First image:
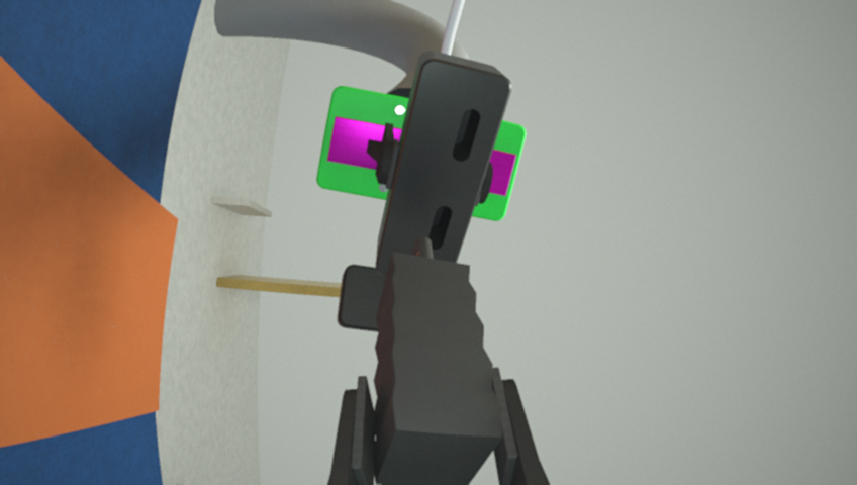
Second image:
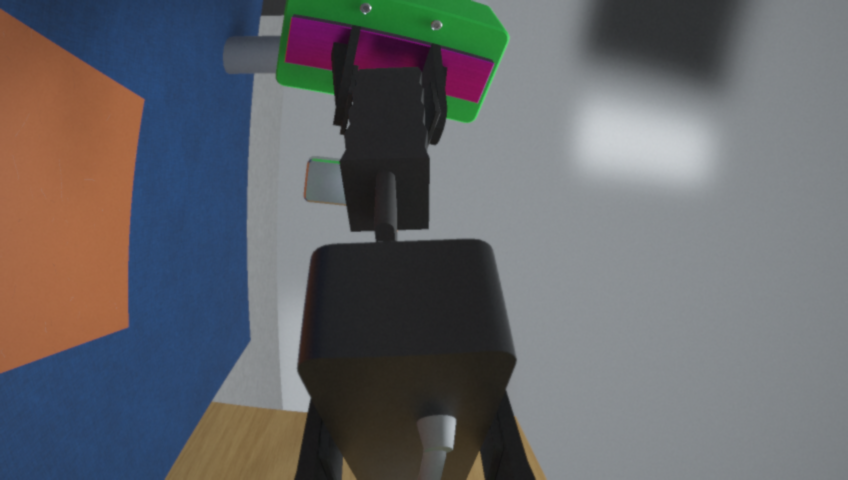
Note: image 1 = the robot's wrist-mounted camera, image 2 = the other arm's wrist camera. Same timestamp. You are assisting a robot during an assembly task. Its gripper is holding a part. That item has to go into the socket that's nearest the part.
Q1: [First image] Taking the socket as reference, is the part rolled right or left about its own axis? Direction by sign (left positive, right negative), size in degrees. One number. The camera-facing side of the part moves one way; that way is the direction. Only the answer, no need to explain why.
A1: -1

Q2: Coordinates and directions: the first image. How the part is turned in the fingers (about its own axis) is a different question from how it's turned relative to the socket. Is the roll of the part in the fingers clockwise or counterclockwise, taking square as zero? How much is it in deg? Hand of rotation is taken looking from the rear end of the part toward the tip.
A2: 17 degrees clockwise

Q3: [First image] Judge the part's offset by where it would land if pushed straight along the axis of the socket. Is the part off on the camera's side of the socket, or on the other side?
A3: the camera's side

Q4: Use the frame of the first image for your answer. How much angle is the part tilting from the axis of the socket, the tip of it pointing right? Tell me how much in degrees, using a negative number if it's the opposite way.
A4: -1

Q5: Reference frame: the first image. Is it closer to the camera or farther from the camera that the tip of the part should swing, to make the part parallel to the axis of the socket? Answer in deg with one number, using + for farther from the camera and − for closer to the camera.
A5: 1
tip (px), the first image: (418, 258)
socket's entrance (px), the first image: (439, 228)
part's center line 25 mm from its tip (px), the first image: (421, 304)
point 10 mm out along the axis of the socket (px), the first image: (441, 241)
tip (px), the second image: (386, 248)
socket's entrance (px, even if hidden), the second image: (428, 324)
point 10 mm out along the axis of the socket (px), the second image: (425, 289)
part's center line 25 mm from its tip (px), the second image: (387, 185)
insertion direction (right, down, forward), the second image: [0.06, 0.72, -0.70]
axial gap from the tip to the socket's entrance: 23 mm
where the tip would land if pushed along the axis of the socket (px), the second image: (386, 324)
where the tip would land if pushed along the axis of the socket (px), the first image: (416, 225)

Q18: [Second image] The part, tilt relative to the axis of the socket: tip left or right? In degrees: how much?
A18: 1 degree left
